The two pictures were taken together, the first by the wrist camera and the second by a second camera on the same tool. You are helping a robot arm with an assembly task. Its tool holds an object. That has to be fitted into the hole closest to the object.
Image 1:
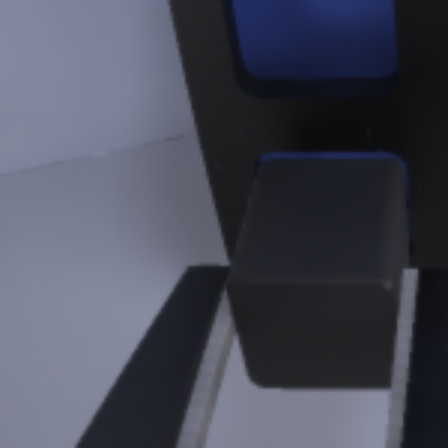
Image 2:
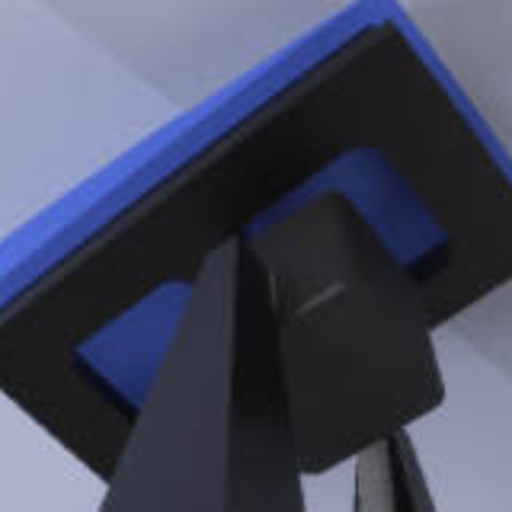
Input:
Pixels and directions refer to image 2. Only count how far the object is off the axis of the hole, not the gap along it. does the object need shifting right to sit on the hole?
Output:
yes
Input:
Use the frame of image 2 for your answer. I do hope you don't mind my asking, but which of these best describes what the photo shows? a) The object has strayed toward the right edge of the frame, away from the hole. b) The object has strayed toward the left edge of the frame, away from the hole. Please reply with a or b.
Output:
b
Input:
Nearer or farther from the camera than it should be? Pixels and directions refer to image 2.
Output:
farther
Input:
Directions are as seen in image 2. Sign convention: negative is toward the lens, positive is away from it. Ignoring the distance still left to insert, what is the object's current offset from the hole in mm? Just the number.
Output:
1
